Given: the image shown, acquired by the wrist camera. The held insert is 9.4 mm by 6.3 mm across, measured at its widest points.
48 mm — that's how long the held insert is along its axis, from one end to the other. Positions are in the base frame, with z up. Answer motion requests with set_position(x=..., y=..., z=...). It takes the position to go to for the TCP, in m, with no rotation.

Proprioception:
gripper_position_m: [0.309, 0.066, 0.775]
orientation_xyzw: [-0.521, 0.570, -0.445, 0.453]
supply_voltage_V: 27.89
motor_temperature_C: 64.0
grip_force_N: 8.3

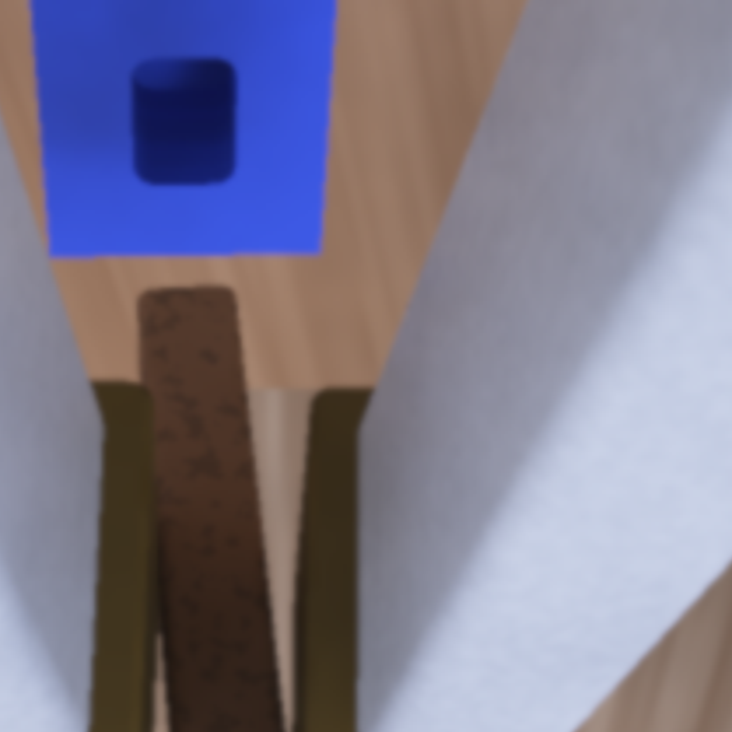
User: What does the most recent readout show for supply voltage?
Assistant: 27.89 V
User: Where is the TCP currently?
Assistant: [0.309, 0.066, 0.775]
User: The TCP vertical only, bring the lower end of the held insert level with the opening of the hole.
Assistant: set_position(x=0.309, y=0.066, z=0.754)
